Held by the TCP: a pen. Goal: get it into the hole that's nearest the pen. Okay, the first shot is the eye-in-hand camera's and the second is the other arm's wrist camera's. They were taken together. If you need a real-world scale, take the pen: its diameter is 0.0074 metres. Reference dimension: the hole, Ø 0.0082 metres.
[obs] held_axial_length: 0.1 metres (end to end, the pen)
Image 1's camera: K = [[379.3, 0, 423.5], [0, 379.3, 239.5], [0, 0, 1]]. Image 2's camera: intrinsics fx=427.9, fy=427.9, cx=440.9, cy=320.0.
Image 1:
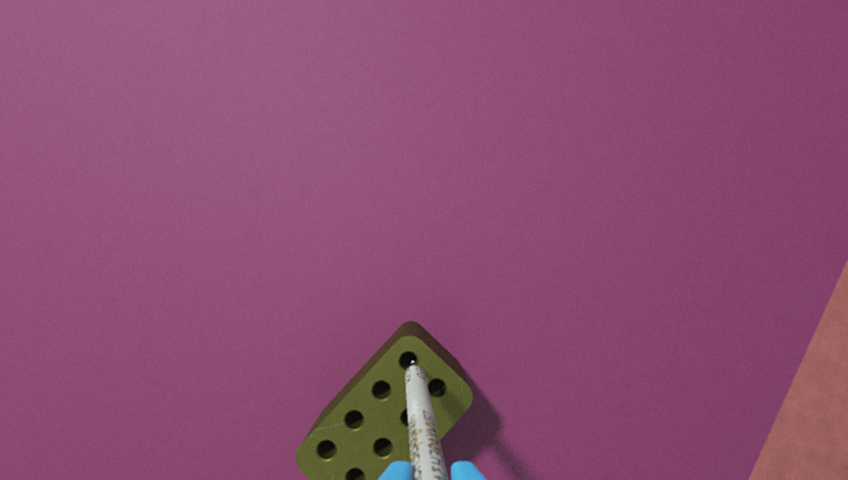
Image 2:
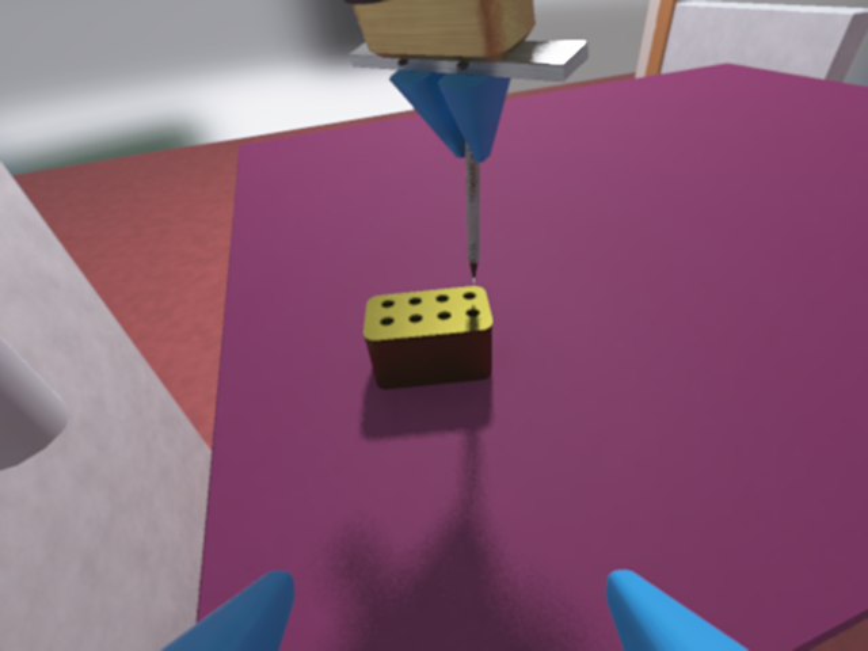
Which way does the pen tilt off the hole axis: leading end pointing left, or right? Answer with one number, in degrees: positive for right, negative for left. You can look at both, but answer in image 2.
-0.8
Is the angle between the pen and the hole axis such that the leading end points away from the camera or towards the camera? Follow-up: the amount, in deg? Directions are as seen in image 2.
3.8 deg away
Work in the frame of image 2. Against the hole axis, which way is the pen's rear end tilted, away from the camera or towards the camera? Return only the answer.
towards
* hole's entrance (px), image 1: (408, 361)
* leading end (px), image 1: (412, 361)
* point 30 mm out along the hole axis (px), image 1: (406, 382)
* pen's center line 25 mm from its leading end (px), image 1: (415, 382)
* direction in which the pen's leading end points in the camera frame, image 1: [-0.07, 0.02, 1.00]
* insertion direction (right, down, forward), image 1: [-0.02, 0.06, 1.00]
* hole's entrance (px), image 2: (469, 295)
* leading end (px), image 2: (473, 282)
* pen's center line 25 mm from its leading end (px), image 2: (473, 249)
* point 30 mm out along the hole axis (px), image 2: (467, 255)
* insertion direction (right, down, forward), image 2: [0.07, 0.77, 0.64]
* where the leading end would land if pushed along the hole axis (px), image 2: (474, 295)
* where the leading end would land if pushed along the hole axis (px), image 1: (413, 355)
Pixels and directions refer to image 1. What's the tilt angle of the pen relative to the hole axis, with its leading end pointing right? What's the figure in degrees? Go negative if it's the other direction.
-3.1
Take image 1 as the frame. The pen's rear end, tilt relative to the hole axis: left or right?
right
